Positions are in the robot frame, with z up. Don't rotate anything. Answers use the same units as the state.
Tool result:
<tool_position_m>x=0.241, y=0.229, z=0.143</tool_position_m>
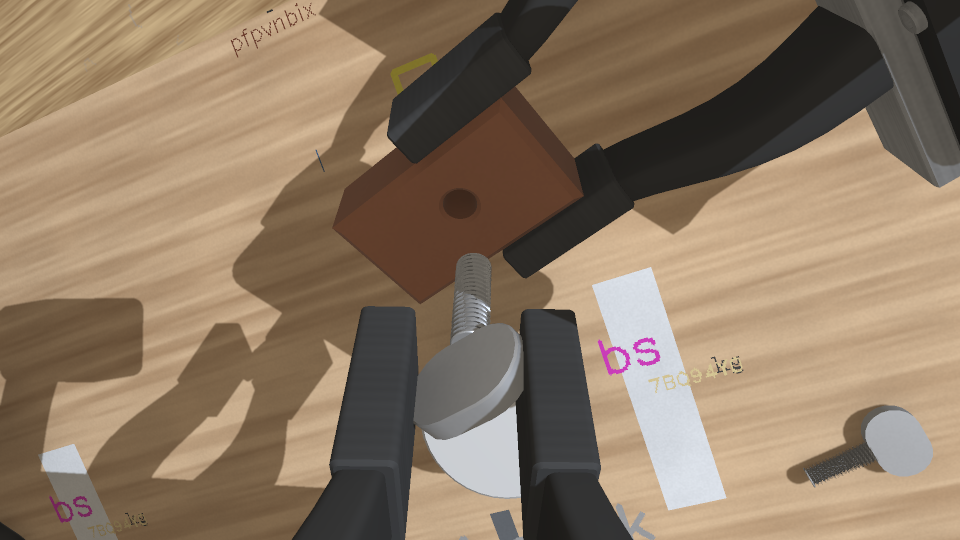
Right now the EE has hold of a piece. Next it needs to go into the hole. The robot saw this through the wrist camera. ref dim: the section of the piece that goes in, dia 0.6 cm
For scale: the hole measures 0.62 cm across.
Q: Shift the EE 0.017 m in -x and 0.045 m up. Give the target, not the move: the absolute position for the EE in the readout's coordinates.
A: x=0.224, y=0.229, z=0.188
